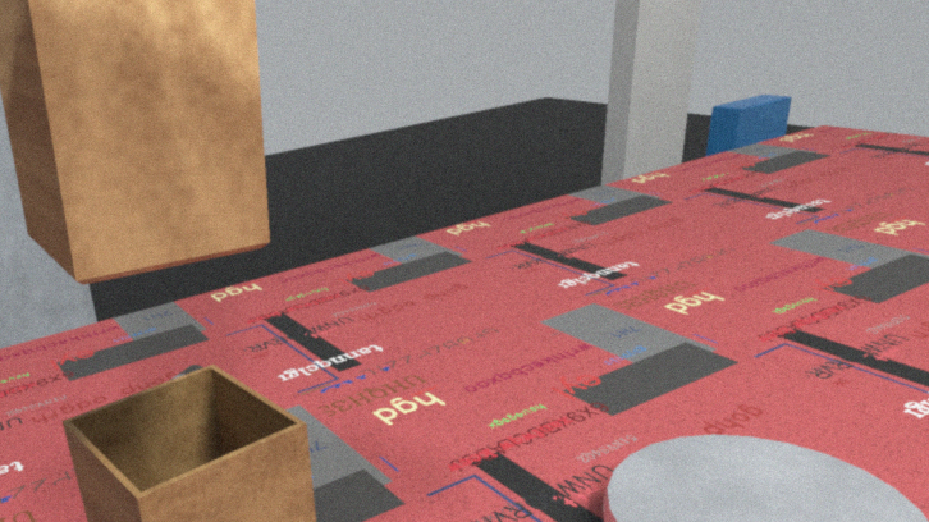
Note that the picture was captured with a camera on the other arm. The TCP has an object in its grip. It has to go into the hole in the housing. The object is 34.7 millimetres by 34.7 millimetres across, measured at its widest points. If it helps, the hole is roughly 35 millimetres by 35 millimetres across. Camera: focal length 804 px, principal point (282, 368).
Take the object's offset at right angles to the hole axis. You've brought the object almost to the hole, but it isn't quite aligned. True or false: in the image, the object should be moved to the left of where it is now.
False
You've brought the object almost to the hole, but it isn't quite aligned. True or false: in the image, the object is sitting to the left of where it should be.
True
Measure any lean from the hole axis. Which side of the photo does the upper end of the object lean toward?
The right.
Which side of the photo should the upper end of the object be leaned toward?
The left.
